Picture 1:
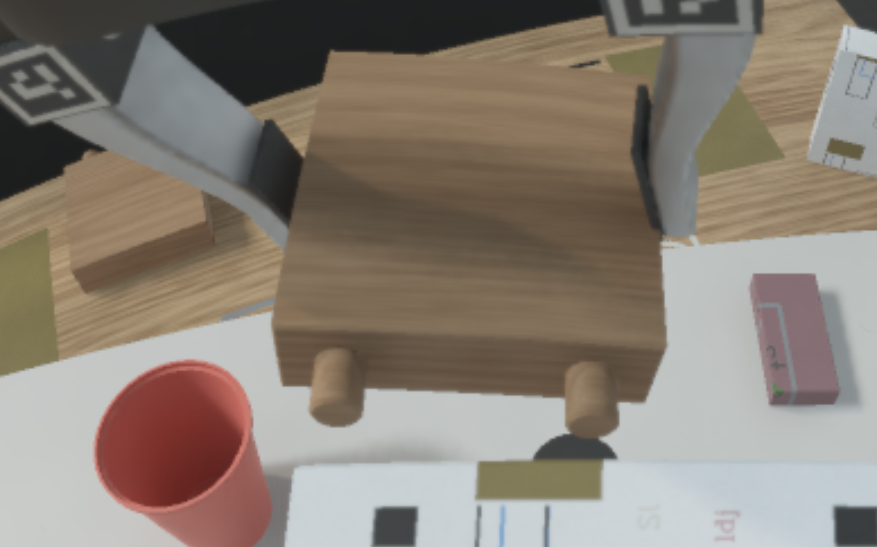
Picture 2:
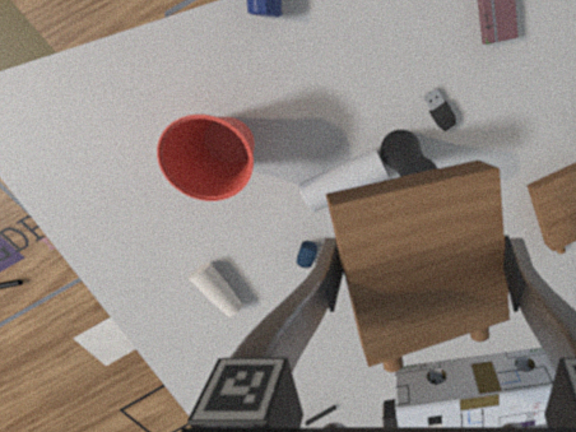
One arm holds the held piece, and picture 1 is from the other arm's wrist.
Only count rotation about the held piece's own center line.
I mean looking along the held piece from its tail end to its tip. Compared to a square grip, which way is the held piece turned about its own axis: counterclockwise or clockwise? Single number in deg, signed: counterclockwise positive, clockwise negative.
19
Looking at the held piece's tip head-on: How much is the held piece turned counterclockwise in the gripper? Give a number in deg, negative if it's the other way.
-19
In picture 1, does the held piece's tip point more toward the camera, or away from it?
Toward
